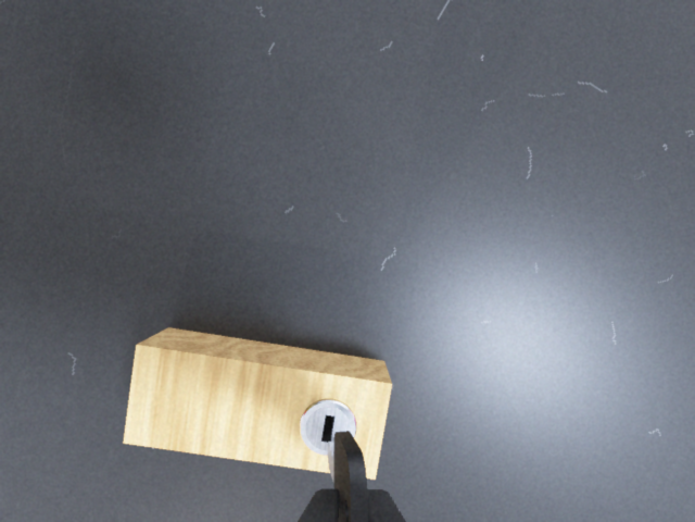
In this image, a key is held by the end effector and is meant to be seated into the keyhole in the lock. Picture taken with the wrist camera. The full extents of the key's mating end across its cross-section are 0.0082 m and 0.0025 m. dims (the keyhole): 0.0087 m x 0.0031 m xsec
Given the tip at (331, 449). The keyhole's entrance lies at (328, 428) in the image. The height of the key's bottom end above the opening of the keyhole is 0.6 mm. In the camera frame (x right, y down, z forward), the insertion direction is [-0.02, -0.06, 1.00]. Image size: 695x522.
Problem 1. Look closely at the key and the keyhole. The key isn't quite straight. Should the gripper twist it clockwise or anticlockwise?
clockwise
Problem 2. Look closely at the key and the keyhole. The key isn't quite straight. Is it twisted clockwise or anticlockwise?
anticlockwise
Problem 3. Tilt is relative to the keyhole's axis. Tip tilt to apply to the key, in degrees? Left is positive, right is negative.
-9°
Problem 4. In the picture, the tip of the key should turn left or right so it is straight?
right
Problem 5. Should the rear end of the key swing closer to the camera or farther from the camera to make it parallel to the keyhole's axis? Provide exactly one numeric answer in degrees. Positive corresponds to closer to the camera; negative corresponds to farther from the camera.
-14
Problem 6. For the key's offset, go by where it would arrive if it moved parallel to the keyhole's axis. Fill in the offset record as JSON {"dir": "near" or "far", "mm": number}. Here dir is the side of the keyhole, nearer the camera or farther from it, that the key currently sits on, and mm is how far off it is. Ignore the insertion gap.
{"dir": "far", "mm": 6.1}
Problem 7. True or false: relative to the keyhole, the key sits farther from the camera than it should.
True
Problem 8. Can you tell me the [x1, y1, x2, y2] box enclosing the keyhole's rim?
[321, 414, 335, 442]
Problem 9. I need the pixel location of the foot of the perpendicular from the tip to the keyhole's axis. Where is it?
(328, 429)
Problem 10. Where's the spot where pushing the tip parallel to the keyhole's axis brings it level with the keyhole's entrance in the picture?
(331, 447)
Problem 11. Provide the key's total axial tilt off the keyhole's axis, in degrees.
16°
